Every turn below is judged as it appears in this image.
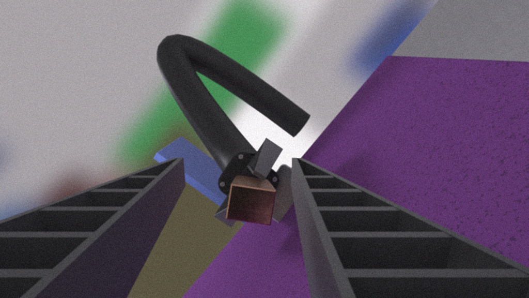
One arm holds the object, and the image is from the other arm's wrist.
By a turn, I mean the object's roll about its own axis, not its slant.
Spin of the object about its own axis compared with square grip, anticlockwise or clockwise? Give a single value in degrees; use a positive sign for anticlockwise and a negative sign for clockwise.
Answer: 25
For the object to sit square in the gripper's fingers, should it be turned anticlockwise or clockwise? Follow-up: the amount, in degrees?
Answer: 25° clockwise
